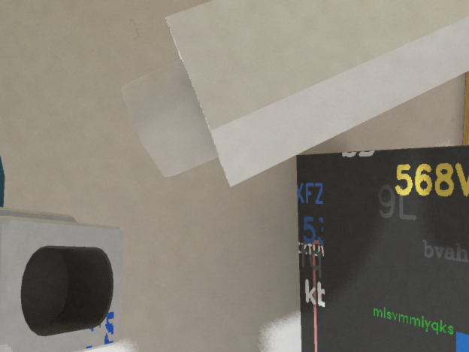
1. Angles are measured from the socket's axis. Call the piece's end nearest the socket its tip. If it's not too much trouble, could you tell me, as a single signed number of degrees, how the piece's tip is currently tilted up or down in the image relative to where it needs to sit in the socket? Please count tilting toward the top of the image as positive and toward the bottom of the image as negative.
-22°
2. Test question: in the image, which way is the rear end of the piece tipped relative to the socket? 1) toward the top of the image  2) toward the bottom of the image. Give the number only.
1
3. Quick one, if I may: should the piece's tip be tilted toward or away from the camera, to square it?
Away
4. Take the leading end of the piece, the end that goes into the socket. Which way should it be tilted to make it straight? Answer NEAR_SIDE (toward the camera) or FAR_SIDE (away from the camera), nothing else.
FAR_SIDE
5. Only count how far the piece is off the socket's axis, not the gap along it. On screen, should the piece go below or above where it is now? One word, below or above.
below
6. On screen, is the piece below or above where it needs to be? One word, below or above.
above
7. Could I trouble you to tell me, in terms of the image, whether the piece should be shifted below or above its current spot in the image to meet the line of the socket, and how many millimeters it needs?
Below, 17.0 mm
